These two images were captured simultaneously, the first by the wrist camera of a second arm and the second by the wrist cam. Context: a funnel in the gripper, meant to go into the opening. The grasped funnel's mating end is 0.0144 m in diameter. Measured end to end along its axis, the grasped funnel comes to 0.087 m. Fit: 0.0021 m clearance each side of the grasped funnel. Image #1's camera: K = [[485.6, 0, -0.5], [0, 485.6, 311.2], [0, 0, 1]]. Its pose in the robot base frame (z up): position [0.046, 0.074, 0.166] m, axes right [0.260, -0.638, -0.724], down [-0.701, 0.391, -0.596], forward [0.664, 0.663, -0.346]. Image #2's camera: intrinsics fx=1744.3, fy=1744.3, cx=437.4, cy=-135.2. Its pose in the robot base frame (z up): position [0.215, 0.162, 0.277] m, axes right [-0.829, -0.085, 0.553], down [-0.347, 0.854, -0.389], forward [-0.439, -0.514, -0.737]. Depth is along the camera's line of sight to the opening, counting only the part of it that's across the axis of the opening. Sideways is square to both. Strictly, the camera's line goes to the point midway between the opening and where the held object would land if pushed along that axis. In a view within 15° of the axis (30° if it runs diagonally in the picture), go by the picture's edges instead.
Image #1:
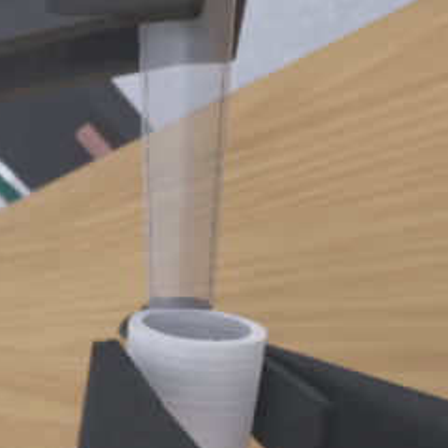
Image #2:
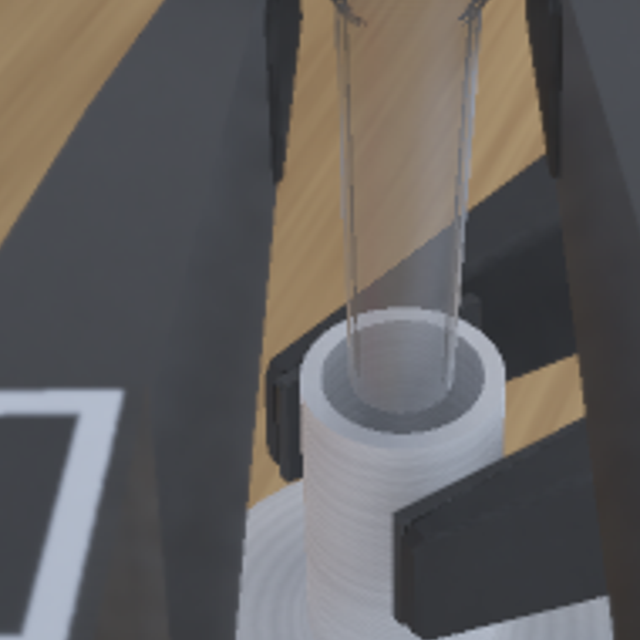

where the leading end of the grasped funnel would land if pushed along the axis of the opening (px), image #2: [401, 393]
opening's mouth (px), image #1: [194, 324]
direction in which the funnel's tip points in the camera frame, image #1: [0.07, 0.97, 0.25]
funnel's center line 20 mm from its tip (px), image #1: [181, 195]
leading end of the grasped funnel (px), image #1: [179, 307]

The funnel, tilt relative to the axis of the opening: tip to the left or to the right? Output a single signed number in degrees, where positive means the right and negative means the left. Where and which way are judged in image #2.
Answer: -1
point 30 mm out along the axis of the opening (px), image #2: [402, 151]
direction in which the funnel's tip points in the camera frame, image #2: [-0.03, 0.87, 0.49]
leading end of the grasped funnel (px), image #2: [401, 373]
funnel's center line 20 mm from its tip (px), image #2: [403, 234]
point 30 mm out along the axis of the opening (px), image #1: [214, 150]

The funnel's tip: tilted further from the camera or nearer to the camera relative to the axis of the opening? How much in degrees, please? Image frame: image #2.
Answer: 4° further

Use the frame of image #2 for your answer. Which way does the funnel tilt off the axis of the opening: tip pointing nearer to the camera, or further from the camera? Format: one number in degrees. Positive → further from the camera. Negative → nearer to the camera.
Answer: 4
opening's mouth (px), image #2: [402, 374]
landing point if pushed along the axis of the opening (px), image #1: [178, 321]
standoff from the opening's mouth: 0.0028 m

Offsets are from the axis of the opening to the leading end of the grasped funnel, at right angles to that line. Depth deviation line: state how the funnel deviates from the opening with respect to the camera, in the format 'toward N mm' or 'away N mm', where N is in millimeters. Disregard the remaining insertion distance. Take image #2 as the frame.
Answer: toward 3.0 mm

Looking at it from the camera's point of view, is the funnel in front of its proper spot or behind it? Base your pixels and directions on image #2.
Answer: front

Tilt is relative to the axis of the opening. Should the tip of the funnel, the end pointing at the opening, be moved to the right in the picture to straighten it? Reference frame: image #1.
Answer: No

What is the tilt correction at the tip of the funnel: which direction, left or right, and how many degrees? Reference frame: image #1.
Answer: Left, 4°

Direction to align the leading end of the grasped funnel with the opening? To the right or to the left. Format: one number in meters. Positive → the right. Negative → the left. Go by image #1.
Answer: 0.0029
